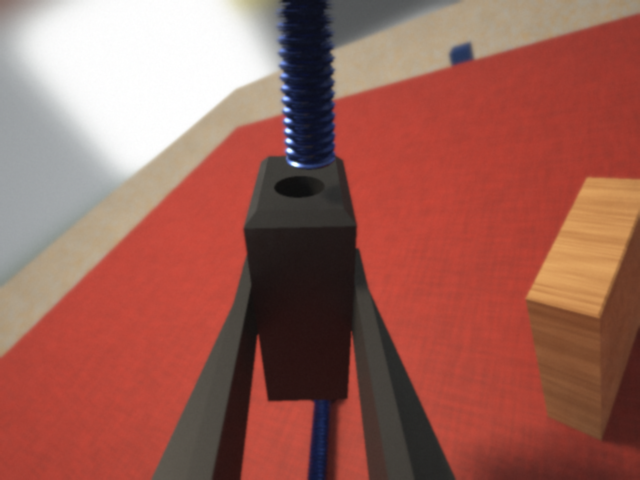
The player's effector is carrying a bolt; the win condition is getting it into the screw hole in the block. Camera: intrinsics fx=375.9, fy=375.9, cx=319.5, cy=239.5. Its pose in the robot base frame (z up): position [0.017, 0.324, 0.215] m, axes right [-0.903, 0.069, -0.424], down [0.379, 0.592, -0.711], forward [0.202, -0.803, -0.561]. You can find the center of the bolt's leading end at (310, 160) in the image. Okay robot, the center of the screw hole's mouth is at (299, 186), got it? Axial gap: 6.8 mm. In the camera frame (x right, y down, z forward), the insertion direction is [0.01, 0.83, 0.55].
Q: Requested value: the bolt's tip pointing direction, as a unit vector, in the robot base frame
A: [0.40, 0.04, -0.91]
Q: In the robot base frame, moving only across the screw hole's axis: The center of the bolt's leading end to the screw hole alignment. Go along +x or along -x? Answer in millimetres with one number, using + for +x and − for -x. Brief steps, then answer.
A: Move right ≈ -2.5 mm, along [-0.91, 0.02, -0.42]
Move to the far side ≈ 2.9 mm, along [0.00, -1.00, -0.05]
x: -2.5 × -0.91 + 2.9 × 0.0 = 2.3 mm
Final answer: 2.3
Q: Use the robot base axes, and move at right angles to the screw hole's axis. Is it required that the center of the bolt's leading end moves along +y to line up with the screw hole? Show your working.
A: Move right ≈ -2.5 mm, along [-0.91, 0.02, -0.42]
Move to the far side ≈ 2.9 mm, along [0.00, -1.00, -0.05]
y: -2.5 × 0.02 + 2.9 × -1.0 = -2.9 mm
Final answer: no
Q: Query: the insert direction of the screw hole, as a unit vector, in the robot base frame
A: [0.42, 0.05, -0.91]
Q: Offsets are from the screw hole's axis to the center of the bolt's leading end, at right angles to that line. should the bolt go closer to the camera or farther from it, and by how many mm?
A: farther from the camera, 2.9 mm
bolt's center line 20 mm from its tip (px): (306, 47)
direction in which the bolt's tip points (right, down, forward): [0.02, 0.83, 0.56]
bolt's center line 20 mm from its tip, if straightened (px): (308, 46)
